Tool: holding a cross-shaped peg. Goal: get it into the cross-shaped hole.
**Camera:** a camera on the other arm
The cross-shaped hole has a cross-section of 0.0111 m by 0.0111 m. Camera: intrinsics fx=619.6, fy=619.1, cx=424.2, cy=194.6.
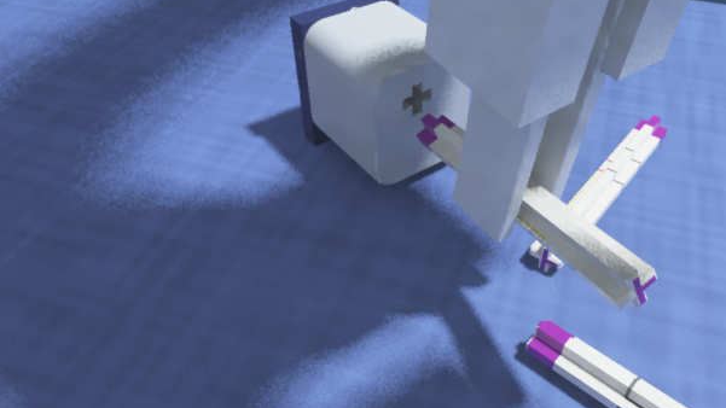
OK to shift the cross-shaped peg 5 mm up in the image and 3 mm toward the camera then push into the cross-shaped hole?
No. Swing the cross-shaped peg's rear end 14 degrees away from the camera, pivoting on its tip. Twist it 23 degrees clockwise, as seen from its rear end. Then make that move, and slide it straight in.

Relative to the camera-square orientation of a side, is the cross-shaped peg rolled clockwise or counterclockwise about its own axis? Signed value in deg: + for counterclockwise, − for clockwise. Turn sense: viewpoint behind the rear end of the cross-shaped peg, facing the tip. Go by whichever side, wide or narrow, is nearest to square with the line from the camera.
-18

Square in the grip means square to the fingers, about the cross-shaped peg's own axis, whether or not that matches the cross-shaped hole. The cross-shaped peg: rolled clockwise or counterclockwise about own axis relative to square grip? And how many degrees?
Counterclockwise, 22 degrees

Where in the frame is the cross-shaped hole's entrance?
(417, 99)

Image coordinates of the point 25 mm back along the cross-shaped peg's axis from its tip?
(472, 160)

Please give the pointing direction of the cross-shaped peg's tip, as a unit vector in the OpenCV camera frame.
[-0.47, -0.46, 0.75]

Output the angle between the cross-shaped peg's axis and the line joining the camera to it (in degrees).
38 degrees

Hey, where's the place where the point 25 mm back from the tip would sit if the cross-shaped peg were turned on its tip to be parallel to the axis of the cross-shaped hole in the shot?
(483, 168)

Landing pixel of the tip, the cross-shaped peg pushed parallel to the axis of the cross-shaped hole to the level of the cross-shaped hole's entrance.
(413, 114)
